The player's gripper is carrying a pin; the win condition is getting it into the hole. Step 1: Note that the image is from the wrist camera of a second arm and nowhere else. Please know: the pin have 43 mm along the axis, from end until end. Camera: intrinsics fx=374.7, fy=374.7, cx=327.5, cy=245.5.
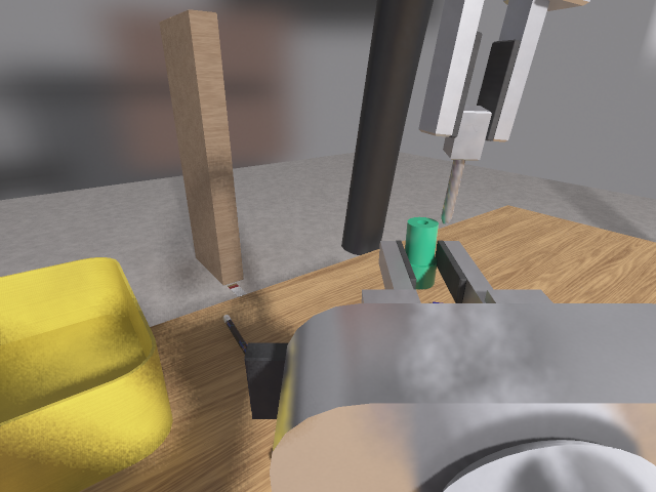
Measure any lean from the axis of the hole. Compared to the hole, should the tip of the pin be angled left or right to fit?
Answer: Right.
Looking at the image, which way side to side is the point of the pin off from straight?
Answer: Left
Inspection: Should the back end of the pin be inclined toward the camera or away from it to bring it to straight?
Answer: The back end should be inclined 6° away from the camera.
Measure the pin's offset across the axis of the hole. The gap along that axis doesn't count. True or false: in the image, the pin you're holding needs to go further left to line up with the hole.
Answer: True
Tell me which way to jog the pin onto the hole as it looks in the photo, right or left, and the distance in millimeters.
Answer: Left, 8 millimeters
